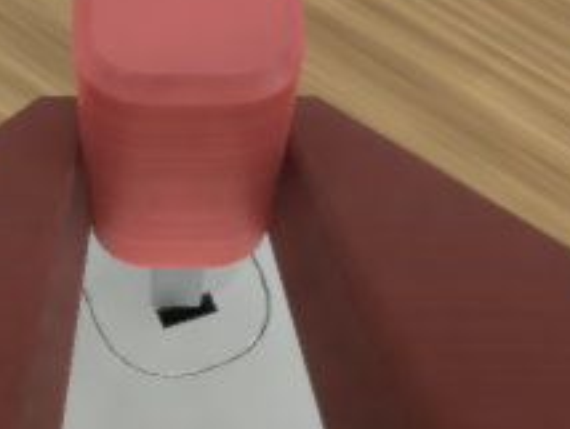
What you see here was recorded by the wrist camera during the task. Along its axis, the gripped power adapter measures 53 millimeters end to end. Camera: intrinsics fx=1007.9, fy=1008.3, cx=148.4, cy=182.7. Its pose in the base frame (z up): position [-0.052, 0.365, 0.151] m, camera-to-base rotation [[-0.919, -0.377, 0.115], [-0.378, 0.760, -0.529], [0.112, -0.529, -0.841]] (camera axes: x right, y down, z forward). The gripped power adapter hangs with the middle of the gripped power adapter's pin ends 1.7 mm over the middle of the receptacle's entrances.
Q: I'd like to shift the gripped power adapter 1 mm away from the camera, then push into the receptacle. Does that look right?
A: No. That move goes the wrong way. Swing the gripped power adapter's tail end 6° right and 3° away from the camera, pivoting on its lower end. Twist it 22° counterclockwise, as seen from its tail end. Shift the gripped power adapter 1 mm toward the camera. Then slide it straight in.

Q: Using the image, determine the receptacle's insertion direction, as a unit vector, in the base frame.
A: [0.00, 0.00, -1.00]

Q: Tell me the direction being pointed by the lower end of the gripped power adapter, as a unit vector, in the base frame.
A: [-0.09, -0.07, -0.99]

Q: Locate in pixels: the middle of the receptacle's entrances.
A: (168, 268)

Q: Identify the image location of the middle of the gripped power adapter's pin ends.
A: (174, 257)

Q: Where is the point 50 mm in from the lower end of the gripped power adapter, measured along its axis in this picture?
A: (186, 10)

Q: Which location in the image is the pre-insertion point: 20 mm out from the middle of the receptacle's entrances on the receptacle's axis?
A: (190, 189)
